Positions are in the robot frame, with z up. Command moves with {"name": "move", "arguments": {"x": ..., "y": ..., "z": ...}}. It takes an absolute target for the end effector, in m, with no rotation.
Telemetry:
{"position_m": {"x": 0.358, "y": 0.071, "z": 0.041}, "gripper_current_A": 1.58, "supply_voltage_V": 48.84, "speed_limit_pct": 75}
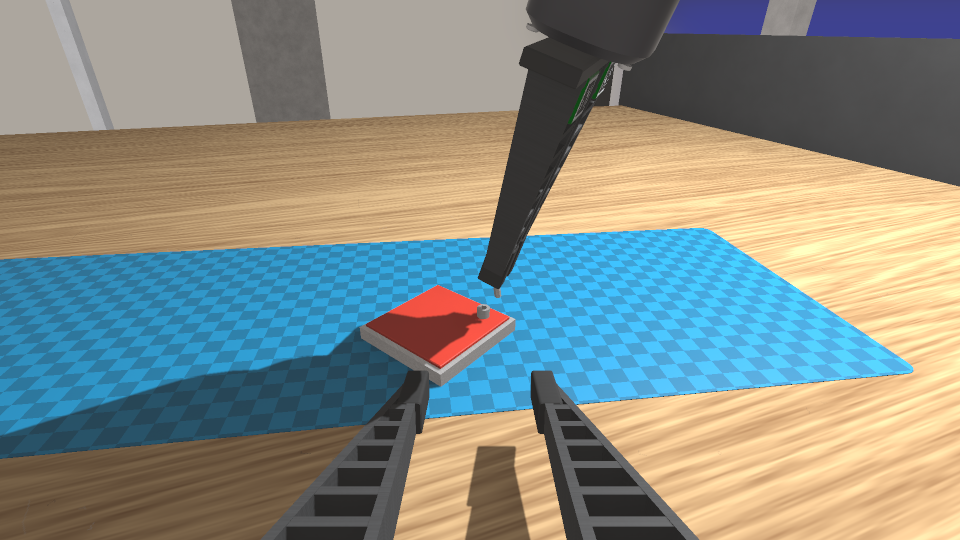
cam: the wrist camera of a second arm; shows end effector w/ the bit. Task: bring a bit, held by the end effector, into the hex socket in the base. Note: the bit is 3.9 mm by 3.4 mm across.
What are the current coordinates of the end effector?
{"x": 0.358, "y": 0.071, "z": 0.041}
